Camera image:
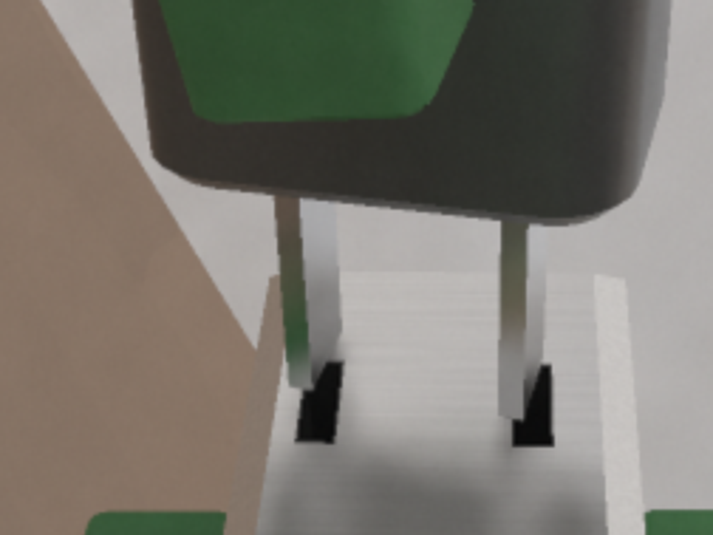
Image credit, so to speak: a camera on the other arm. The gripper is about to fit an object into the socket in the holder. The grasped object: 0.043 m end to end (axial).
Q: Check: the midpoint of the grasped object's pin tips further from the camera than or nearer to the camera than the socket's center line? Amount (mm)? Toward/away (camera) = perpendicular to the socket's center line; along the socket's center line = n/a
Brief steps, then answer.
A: Leading end at (416, 376), socket at (425, 402)
Gap along the axis ≈ 0.6 mm
Pushed straight in, it lands at (417, 383)
Its miss has a component of 19.2 px further from the camera
Scale that way ≈ 11.37 px/mm
Offset = 19.2 / 11.37 = 1.7 mm
Answer: Further, 1.7 mm

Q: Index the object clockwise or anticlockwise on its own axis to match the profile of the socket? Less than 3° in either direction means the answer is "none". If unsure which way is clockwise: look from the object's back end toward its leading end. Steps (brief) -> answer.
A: Across its leading end, its midline runs from (304, 361) to (533, 392)
Matched to the socket, that would run from (299, 375) to (535, 378)
So it's rolled about 12° clockwise
Answer: Anticlockwise

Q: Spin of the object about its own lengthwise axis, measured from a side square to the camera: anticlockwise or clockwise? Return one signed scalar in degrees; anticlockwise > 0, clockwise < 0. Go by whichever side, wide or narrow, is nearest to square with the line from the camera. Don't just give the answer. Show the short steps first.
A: Across its leading end, its midline runs from (304, 361) to (533, 392)
Square to the camera, that would run from (299, 379) to (535, 374)
So it's rolled about 15° clockwise
Answer: -15

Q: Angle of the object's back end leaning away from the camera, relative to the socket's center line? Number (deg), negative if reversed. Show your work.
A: If it were straight, the object would be seen about 48° from end-on
It's seen about 54° from end-on
Its back end leans 54 - 48 = 6° further from the camera, so its leading end points nearer to the camera
Answer: 6

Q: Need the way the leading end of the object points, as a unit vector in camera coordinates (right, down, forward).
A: [0.03, 0.81, 0.59]

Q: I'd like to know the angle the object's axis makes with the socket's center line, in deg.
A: 6°
